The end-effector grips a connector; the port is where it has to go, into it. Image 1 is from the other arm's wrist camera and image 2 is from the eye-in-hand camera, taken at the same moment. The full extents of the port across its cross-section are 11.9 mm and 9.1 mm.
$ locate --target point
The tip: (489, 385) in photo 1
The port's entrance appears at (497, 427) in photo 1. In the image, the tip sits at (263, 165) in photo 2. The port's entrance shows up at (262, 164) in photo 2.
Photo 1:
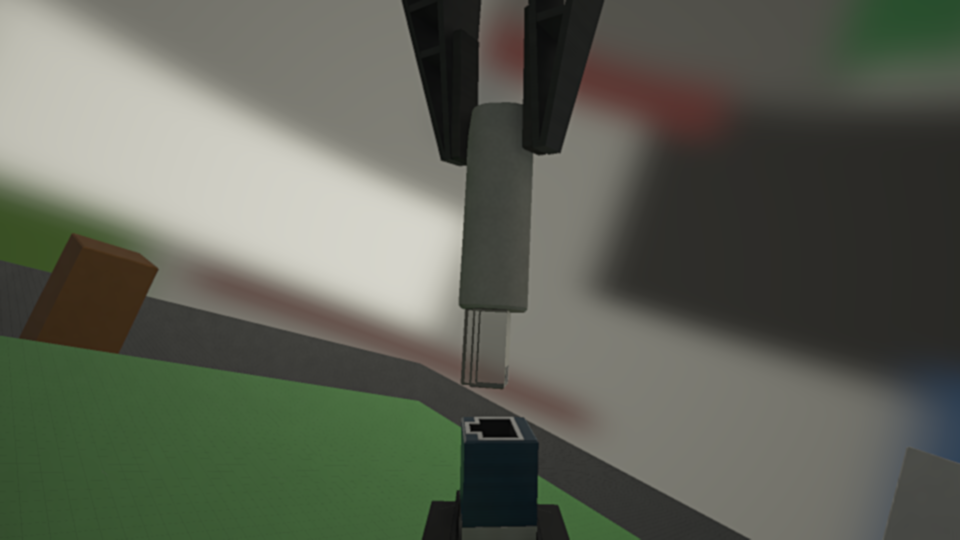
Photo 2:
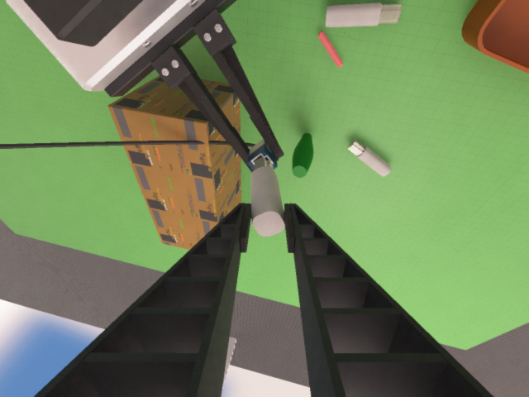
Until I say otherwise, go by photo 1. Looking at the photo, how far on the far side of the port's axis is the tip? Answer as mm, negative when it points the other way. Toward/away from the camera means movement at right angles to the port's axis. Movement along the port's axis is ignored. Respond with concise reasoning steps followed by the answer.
Photo 1: tip at (489, 385), port at (497, 427)
Photo 2: tip at (263, 165), port at (262, 164)
Let g be the gap along the axis, d the offset away from photo 1's camera, and s the offset to the right in photo 1
s ≈ -1.7 mm
In photo 1 it looks 7.9 mm out along the axis: 0.95 g + 0.31 d = 7.9
In photo 2 it looks 0.6 mm out along the axis: 0.32 g + 0.79 d + 0.53 s = 0.6
Solving: g = 8.9 mm, d = -1.7 mm
Answer: -1.7
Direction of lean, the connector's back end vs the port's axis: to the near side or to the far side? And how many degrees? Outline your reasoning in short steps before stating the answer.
Tip at (489, 385)
50 mm back along its center line: (501, 148)
If it were straight, that would be at (495, 136)
The difference has a component of 9.5 px to the far side
At about 1.42 px/mm, that's 9.5 / 1.42 = 6.7 mm
Its back end leans asin(6.7 / 50) = 8° that way, so its tip points to the near side
Answer: 8° to the far side
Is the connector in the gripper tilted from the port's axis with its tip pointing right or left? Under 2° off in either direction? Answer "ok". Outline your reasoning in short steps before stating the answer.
Tip at (489, 385)
50 mm back along its center line: (501, 148)
If it were straight, that would be at (495, 136)
The difference has a component of 6.4 px right
At about 4.79 px/mm, that's 6.4 / 4.79 = 1.3 mm
Its back end leans asin(1.3 / 50) = 1° that way, so its tip points left
Answer: ok
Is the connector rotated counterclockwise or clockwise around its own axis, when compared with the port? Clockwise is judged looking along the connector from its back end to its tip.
clockwise
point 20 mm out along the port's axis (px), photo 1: (499, 329)
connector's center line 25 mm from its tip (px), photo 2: (265, 186)
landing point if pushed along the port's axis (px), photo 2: (263, 161)
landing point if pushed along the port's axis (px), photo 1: (488, 430)
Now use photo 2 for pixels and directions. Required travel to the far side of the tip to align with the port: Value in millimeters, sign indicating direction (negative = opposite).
2.3
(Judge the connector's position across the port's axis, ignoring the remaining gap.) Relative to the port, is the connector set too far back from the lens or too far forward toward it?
Too far forward toward the lens, 2.3 mm.
